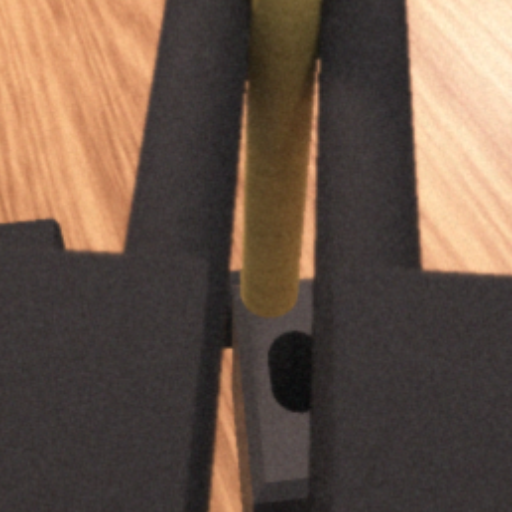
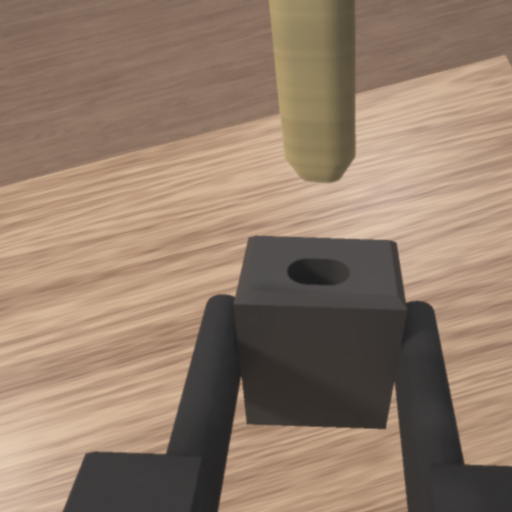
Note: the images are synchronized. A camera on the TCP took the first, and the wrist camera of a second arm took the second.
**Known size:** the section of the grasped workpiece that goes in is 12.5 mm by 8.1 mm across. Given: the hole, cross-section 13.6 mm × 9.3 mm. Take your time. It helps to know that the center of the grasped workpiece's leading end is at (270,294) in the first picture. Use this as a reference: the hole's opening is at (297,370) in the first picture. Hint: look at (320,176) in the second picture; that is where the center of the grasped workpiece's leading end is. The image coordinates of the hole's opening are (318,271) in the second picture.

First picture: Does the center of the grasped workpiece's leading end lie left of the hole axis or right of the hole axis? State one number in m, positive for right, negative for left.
-0.005
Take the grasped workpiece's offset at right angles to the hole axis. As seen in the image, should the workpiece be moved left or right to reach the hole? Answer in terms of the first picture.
Right
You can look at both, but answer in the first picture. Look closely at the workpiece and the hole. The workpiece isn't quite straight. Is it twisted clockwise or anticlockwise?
clockwise
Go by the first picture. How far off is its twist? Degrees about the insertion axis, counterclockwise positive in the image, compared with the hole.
-12
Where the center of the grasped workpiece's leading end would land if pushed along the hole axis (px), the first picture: (265,374)
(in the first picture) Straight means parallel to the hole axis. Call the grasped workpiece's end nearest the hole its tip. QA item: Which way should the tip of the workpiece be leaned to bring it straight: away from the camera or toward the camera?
The tip should be leaned 4° away from the camera.
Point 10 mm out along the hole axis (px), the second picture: (319,233)
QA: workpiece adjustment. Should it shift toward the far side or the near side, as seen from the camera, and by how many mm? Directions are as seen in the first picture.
Far side, 1 mm
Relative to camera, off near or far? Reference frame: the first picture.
Near
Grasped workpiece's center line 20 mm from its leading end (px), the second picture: (314,57)
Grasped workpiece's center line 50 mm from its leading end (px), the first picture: (283,51)
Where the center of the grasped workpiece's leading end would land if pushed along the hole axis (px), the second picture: (317,286)
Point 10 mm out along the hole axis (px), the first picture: (300,341)
